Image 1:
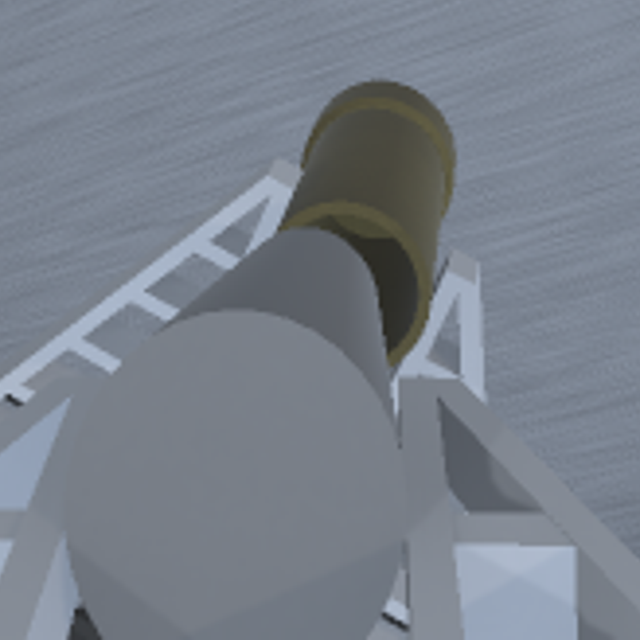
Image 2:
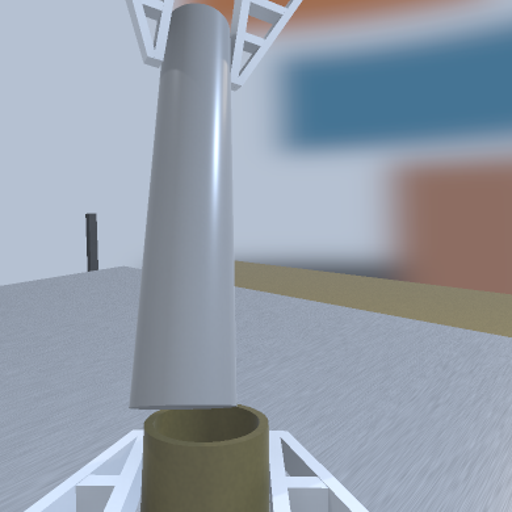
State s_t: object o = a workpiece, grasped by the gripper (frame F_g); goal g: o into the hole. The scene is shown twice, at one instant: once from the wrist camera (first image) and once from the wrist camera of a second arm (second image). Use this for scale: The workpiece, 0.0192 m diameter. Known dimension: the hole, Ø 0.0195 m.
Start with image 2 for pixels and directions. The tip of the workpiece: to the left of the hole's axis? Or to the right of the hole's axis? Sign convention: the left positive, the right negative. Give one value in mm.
4.3

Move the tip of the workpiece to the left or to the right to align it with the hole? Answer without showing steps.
right

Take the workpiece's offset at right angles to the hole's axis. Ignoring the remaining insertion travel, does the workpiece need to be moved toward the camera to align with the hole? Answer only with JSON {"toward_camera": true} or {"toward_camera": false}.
{"toward_camera": false}

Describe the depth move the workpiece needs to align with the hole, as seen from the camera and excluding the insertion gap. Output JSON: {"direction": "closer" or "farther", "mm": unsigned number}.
{"direction": "farther", "mm": 2.7}

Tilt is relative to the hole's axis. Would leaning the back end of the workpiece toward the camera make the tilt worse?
No

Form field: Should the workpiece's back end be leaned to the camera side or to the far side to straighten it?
The back end should be leaned 19° to the camera side.
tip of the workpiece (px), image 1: (304, 307)
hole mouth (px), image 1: (344, 289)
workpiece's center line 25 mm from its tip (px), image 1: (296, 331)
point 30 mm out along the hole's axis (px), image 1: (312, 407)
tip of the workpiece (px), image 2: (183, 407)
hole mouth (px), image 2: (206, 420)
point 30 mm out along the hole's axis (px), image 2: (209, 257)
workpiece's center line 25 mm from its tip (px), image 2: (188, 273)
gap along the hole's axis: 3.2 mm
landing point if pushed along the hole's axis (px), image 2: (183, 426)
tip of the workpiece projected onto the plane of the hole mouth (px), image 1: (308, 296)
